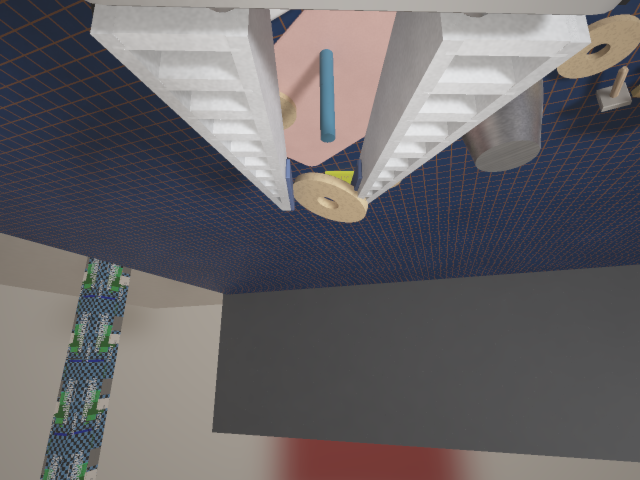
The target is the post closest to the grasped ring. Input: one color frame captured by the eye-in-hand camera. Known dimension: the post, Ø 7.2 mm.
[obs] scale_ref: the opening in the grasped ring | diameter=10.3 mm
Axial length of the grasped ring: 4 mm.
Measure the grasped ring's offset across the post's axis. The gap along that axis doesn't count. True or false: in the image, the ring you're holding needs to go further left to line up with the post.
True
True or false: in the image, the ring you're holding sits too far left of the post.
False
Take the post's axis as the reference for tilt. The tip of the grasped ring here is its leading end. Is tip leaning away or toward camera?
away
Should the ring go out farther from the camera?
No
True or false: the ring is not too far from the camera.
False
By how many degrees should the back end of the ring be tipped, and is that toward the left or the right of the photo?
20°, toward the right.
